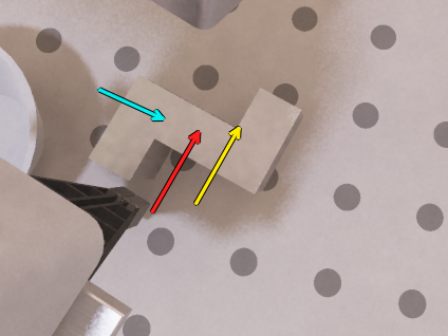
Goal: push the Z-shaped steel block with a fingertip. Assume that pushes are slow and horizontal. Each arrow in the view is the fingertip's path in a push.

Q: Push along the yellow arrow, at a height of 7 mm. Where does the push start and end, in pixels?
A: From [196, 203] to [238, 128]

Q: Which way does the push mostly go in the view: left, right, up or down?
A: up

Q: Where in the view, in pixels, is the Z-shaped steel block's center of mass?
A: [204, 135]

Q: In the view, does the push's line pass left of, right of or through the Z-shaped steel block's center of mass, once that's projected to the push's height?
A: Right of it

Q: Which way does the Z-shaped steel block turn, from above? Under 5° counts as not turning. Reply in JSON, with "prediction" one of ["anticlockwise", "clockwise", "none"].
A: {"prediction": "anticlockwise"}
